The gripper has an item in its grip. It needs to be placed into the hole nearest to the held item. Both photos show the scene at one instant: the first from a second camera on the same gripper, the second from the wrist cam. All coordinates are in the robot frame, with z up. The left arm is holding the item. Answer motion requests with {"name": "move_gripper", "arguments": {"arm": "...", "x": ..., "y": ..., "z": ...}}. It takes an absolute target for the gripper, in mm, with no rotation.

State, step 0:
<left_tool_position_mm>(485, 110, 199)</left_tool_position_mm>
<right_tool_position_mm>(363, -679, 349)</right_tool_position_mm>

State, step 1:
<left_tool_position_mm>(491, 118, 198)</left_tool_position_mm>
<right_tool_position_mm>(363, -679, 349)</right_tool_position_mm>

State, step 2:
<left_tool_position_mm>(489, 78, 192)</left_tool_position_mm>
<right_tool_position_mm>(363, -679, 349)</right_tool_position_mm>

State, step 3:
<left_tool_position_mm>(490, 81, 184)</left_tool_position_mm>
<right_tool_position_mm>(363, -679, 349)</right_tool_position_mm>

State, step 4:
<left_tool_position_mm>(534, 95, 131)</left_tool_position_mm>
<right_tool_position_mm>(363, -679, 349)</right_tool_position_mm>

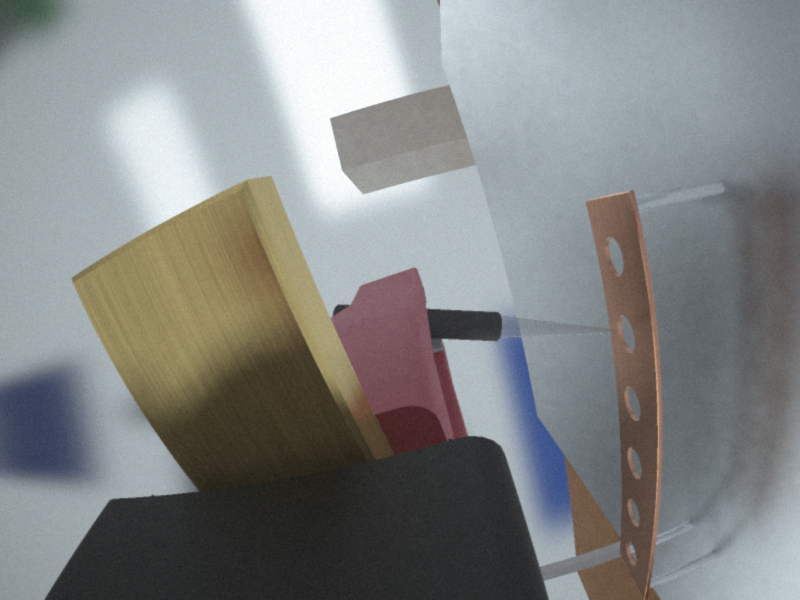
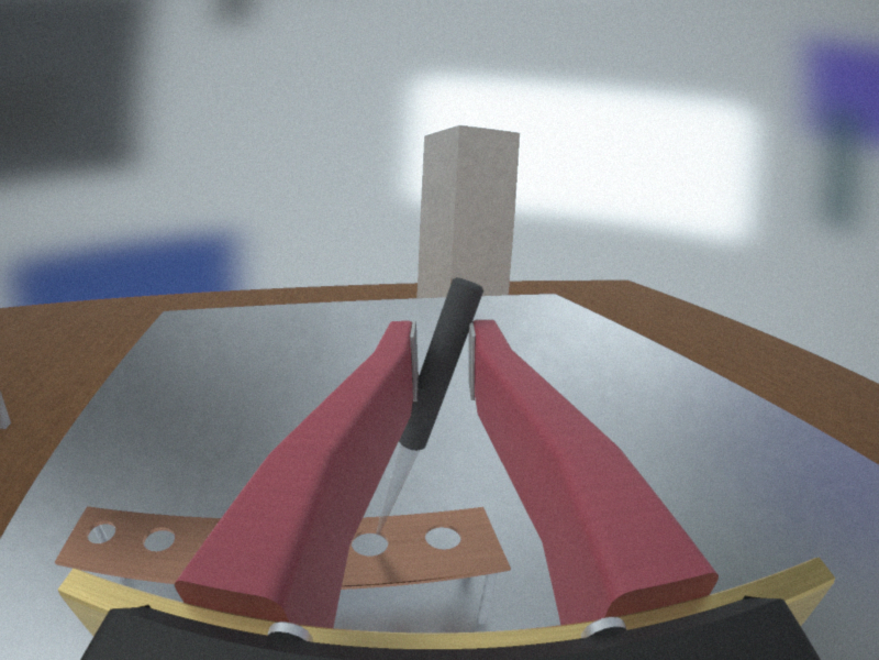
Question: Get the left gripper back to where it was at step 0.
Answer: {"name": "move_gripper", "arguments": {"arm": "left", "x": 485, "y": 110, "z": 199}}
